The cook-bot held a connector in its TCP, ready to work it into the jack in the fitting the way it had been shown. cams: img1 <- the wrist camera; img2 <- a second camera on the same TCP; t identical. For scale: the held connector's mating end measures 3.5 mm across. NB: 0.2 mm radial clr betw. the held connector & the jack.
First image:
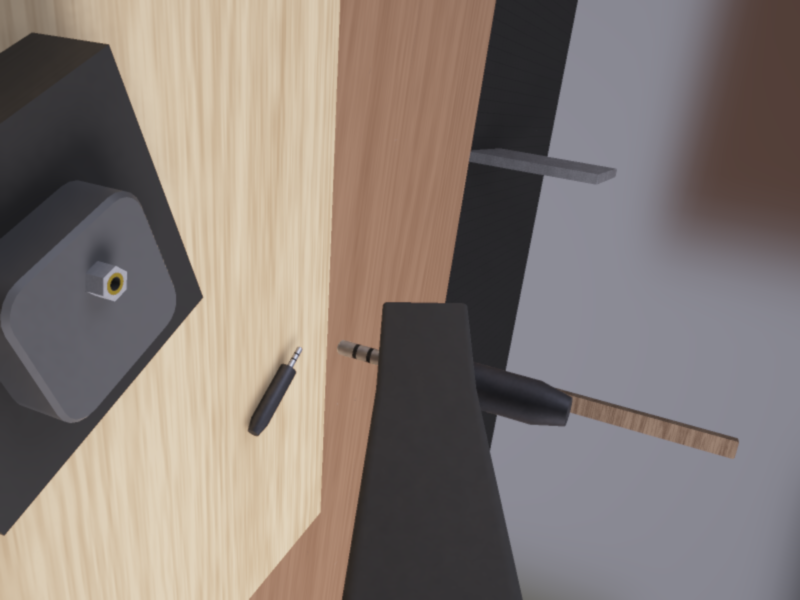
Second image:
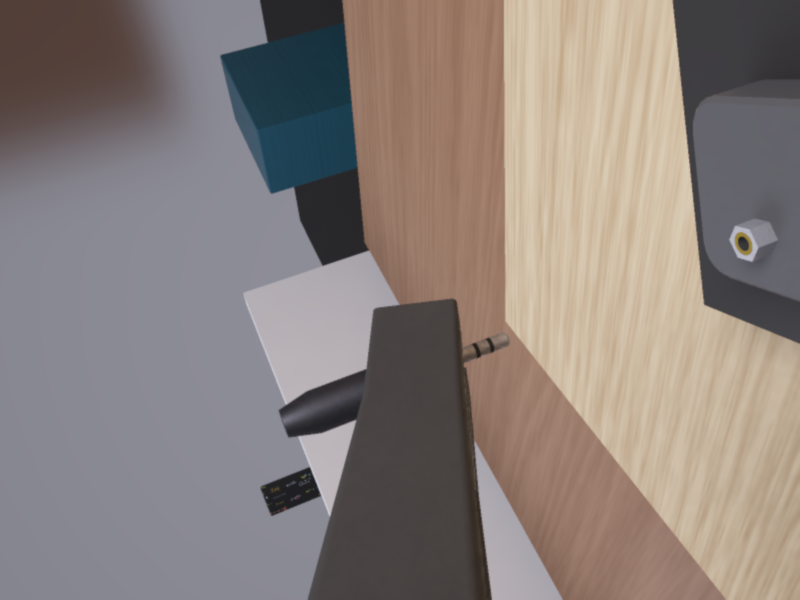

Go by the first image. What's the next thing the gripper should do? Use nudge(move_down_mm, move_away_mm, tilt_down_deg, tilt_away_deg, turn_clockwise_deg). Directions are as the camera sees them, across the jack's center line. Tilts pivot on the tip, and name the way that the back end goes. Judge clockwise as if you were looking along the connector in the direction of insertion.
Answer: nudge(0.3, 1.1, 0, 0, 0)
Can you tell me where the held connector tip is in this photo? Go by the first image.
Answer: (339, 346)
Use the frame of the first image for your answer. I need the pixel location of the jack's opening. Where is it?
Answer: (115, 283)
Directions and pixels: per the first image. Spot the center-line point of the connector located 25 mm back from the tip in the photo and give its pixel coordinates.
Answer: (439, 375)
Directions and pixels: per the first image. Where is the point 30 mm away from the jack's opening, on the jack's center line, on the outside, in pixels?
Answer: (210, 310)
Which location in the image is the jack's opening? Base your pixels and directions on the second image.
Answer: (743, 243)
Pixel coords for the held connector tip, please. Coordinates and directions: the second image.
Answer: (507, 338)
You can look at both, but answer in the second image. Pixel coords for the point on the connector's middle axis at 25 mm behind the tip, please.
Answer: (407, 376)
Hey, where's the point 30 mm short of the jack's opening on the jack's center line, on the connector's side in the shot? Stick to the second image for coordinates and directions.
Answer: (641, 282)
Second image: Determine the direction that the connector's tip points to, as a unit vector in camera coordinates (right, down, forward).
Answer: [0.92, -0.33, 0.23]
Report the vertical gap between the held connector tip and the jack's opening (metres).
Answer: 0.0668
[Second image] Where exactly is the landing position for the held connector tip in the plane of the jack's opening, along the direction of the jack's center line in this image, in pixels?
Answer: (745, 248)
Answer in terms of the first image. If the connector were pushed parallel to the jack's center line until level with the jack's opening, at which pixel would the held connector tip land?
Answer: (112, 281)
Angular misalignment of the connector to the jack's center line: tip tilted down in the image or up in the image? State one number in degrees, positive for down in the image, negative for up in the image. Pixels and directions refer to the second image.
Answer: 0
